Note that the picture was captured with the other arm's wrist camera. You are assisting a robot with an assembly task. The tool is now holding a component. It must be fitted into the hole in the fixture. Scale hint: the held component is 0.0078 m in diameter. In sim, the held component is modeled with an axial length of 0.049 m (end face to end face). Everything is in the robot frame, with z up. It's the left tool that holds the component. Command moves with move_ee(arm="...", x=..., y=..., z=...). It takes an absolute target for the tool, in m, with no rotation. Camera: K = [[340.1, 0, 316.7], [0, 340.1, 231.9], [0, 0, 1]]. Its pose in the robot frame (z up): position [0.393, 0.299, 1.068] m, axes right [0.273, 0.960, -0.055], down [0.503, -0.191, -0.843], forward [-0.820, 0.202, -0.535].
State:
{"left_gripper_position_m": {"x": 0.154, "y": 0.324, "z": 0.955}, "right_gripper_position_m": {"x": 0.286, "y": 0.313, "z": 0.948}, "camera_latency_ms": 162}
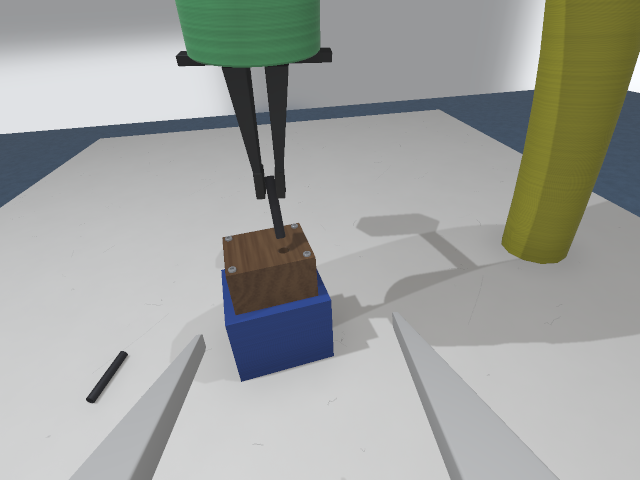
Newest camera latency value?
162 ms
